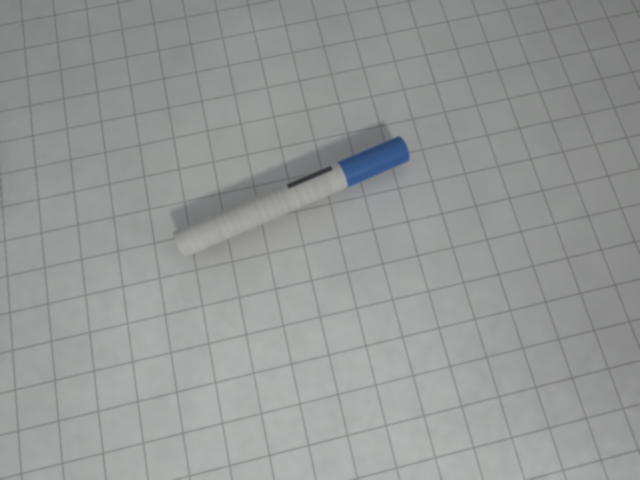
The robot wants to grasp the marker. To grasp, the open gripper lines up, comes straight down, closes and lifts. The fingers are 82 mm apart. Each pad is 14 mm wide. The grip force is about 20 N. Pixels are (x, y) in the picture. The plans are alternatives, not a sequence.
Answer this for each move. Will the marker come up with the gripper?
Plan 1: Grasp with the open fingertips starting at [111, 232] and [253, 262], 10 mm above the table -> No.
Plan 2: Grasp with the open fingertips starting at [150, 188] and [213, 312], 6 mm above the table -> Yes.
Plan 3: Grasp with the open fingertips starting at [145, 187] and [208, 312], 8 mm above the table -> Yes.
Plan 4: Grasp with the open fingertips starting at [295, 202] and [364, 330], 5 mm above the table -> No.
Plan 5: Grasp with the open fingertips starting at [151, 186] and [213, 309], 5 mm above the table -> Yes.
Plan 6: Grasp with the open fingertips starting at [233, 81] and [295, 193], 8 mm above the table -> No.
